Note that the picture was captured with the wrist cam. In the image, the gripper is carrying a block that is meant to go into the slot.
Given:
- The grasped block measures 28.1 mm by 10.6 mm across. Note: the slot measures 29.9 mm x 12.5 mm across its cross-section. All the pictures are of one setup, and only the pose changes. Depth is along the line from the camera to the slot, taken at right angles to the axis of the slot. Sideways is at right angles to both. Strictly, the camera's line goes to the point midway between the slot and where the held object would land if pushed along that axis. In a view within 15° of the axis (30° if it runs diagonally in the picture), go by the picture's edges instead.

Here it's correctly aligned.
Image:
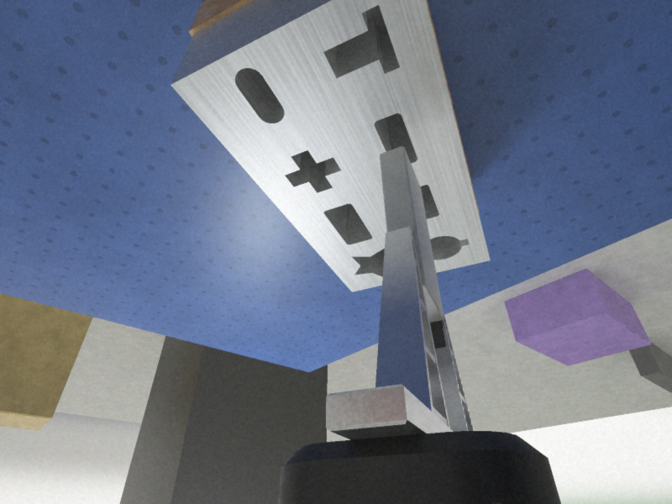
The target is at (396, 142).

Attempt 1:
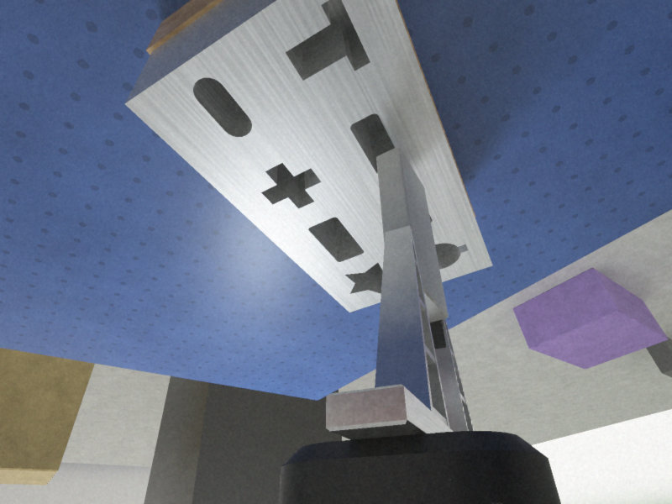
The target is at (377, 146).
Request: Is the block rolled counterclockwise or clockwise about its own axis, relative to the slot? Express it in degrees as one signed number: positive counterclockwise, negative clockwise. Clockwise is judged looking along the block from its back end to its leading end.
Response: +4
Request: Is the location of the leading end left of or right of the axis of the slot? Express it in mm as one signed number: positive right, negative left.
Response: +7.1
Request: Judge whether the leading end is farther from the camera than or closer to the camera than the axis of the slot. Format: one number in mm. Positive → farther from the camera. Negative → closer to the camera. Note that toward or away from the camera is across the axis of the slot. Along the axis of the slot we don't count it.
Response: +10.9
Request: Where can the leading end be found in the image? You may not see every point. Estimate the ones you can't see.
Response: (401, 172)
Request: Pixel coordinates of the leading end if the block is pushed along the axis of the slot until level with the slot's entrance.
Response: (398, 160)

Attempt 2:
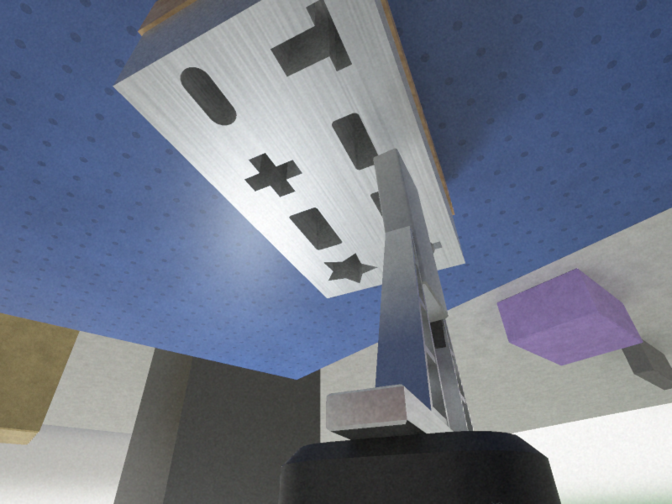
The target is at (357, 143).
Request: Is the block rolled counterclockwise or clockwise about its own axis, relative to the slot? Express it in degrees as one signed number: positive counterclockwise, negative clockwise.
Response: +3
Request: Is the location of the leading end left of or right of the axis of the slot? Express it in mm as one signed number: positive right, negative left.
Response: +15.1
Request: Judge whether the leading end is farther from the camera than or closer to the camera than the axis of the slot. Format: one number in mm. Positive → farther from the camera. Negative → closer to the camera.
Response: +8.2
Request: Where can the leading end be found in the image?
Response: (396, 174)
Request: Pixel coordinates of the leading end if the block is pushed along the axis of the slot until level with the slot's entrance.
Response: (392, 152)

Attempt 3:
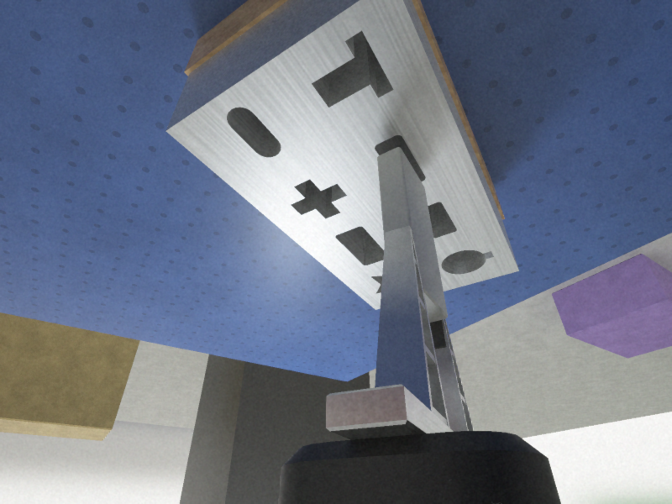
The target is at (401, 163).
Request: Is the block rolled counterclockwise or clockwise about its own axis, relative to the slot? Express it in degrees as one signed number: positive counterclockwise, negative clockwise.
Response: 0
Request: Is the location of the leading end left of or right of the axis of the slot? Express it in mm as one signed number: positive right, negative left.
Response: -0.3
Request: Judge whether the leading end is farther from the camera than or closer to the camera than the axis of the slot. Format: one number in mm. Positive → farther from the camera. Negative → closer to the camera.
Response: +0.2
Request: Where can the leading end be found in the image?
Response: (401, 172)
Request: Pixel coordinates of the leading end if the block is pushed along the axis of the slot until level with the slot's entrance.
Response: (400, 164)

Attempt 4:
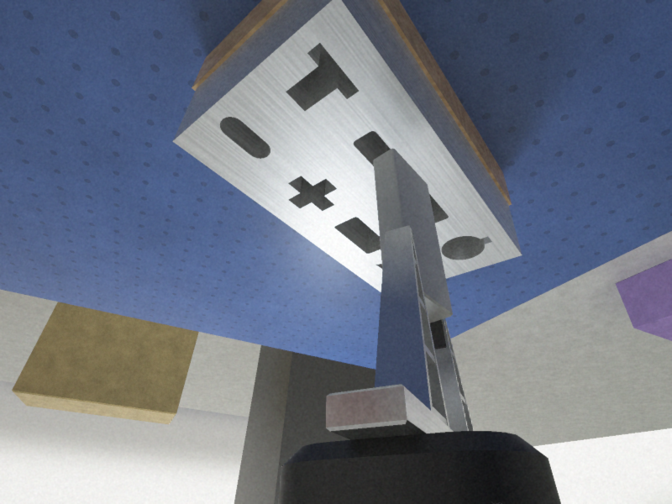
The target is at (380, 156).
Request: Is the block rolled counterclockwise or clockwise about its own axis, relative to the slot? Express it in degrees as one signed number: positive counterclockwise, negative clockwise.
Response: +2
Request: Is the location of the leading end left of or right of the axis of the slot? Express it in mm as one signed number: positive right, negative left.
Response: +8.8
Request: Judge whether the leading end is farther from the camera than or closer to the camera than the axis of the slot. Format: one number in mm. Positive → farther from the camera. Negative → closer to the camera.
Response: -6.1
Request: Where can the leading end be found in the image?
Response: (401, 172)
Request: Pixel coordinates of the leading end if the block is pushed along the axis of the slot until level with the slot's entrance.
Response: (399, 145)

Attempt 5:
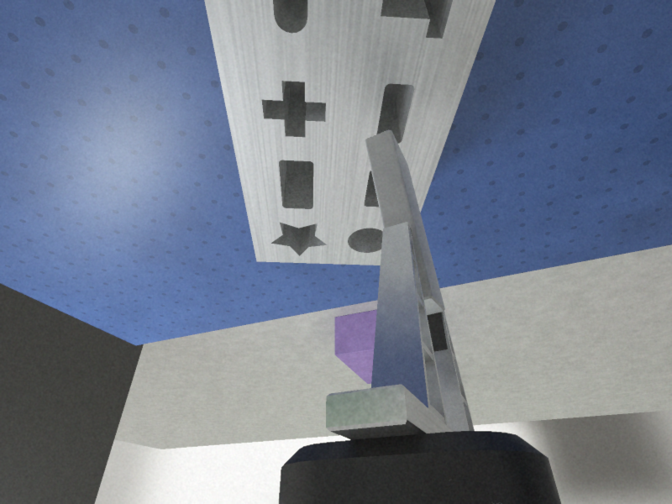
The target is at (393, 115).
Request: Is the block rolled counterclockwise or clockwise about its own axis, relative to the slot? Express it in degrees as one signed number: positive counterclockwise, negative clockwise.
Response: +28
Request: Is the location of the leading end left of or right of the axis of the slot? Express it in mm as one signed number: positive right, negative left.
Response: -4.7
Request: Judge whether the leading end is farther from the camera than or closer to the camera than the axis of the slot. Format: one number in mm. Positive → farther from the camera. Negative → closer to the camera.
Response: -1.7
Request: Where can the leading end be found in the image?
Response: (387, 152)
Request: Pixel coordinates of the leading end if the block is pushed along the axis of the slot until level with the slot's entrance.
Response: (383, 114)

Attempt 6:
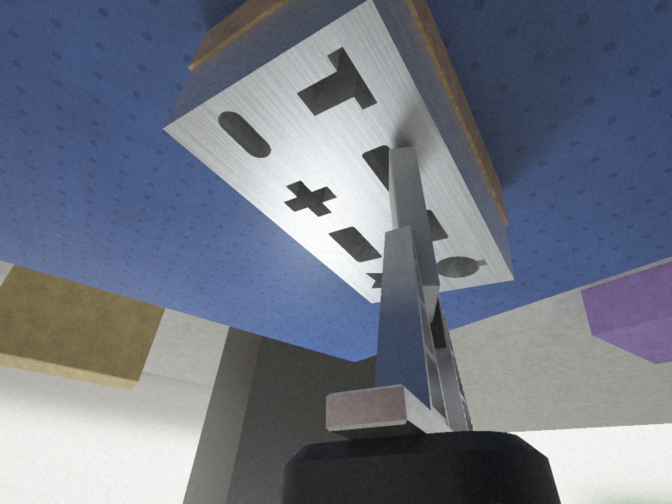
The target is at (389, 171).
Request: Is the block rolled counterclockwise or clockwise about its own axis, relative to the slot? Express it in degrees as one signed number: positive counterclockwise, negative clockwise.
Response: -26
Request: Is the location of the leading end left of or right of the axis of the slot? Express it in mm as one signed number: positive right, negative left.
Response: +5.2
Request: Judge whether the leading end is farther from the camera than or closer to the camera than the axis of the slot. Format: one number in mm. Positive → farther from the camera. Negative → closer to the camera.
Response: -2.5
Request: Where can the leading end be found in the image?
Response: (401, 172)
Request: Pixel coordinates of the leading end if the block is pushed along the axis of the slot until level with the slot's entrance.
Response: (401, 167)

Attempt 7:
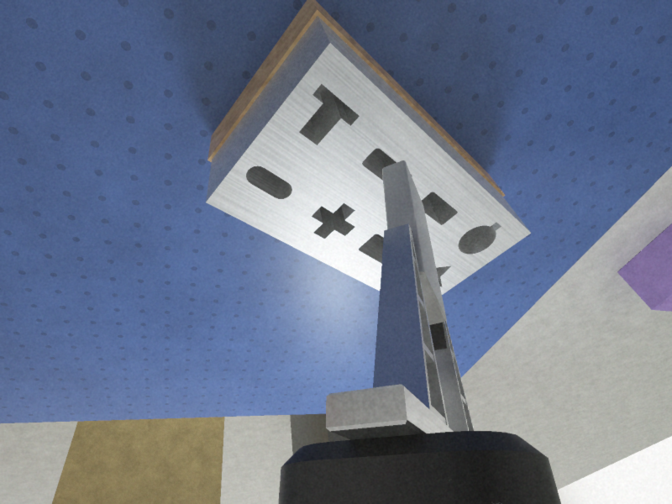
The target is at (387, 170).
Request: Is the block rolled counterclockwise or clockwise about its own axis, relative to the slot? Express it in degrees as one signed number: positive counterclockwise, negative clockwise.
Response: -22
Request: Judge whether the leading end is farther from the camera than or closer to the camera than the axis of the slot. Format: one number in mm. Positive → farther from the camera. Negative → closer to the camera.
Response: -13.5
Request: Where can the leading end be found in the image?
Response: (403, 188)
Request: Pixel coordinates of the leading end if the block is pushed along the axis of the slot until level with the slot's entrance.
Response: (384, 148)
